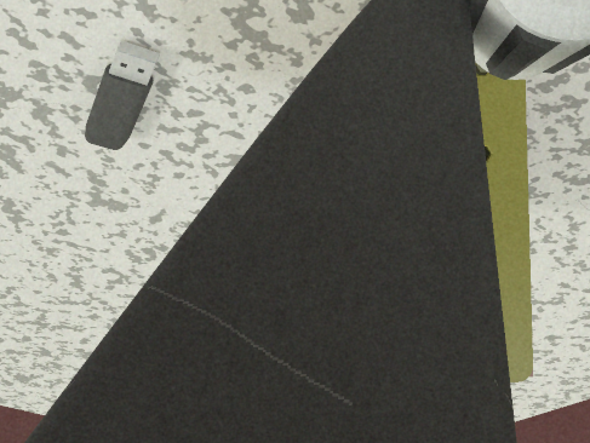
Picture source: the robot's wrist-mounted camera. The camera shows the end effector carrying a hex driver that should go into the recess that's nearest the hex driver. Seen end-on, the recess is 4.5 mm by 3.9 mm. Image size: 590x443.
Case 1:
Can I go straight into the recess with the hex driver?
Yes. It's lined up and straight, so guide it straight in.
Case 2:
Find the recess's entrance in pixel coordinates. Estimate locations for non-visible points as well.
[482, 67]
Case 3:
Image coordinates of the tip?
[484, 65]
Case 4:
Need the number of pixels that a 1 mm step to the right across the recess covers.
3.5
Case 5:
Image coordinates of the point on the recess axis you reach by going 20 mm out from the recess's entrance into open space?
[488, 59]
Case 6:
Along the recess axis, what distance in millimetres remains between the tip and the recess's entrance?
Unclear from nearly end-on: probably 0 to 16 mm. A look from the side would help.
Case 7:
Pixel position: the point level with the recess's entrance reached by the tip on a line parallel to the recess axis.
[482, 67]
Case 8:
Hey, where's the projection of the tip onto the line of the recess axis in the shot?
[484, 65]
